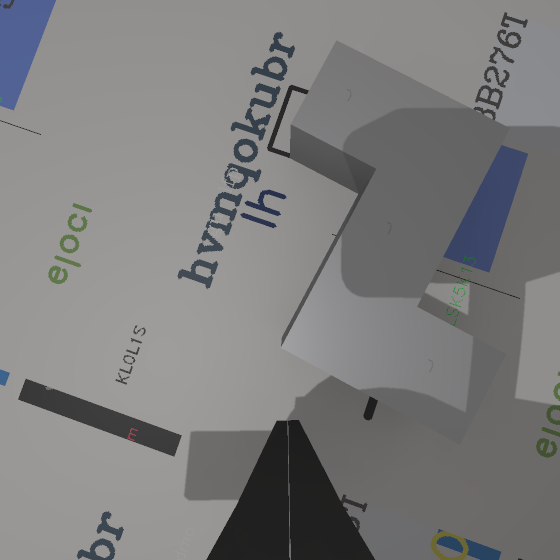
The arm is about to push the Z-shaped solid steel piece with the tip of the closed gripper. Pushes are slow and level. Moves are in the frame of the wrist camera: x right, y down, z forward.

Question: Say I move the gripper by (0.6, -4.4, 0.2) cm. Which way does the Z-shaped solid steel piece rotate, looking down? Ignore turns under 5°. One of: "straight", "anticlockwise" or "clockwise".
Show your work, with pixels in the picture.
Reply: The push goes from (288, 441) to (308, 297).
In the picture, it goes mostly up.
The center of mass is at (384, 243).
The push's line passes left of the center of mass.
Pushing up, left of the center of mass, turns it clockwise.
Answer: clockwise

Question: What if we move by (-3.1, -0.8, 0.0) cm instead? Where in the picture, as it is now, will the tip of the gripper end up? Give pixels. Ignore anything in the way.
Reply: (186, 415)

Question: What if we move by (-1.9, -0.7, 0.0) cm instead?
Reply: (227, 418)

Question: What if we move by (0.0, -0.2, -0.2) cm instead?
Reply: (288, 437)
